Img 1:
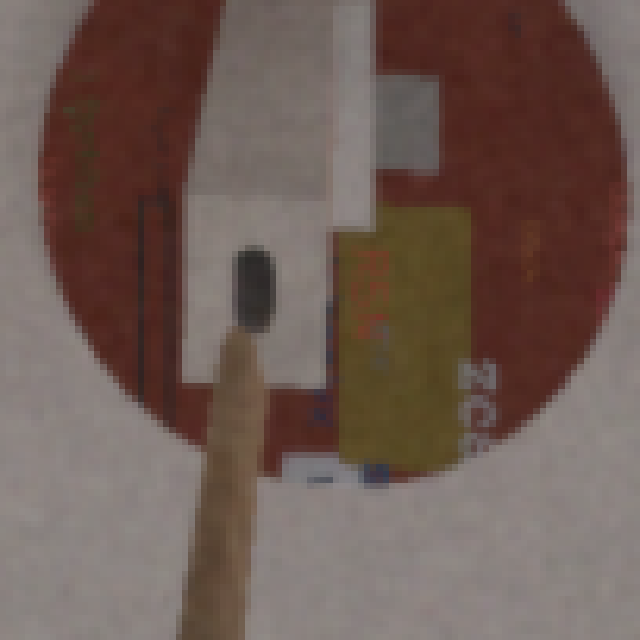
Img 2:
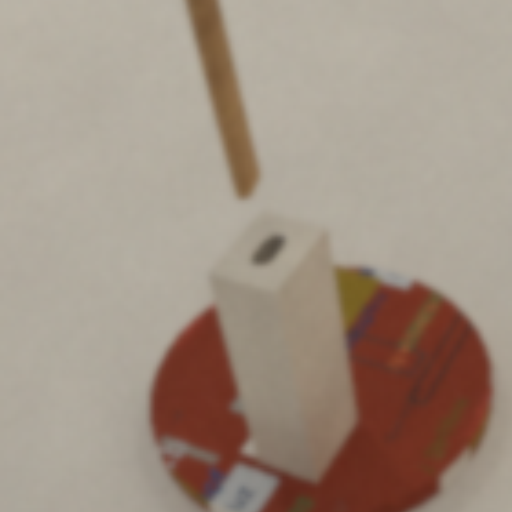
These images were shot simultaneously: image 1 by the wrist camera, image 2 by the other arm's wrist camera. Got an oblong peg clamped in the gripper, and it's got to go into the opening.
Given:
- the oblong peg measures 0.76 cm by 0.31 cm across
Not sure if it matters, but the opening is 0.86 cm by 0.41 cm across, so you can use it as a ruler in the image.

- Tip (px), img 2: (248, 184)
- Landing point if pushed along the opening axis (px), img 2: (262, 255)
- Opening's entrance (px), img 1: (253, 291)
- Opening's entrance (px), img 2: (268, 249)
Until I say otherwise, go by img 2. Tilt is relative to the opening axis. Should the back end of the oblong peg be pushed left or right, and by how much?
Right, 2°
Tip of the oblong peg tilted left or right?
Right
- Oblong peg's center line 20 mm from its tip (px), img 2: (224, 89)
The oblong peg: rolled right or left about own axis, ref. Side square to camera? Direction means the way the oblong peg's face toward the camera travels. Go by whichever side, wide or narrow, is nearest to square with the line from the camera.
Left
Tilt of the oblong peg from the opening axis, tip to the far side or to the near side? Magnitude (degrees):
Far side, 2 deg
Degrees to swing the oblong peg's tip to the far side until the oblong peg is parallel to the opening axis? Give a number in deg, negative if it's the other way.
-2
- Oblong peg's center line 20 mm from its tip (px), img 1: (227, 507)
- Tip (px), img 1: (244, 369)
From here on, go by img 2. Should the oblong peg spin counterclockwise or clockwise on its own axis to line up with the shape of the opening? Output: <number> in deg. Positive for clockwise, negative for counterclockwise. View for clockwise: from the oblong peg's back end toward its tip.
14
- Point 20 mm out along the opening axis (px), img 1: (239, 416)
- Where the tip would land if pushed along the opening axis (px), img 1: (255, 274)
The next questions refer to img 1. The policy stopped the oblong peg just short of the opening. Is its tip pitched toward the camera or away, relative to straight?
Its tip is pitched away from the camera.
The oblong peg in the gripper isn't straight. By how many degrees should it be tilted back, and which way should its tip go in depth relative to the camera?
3°, tip toward the camera
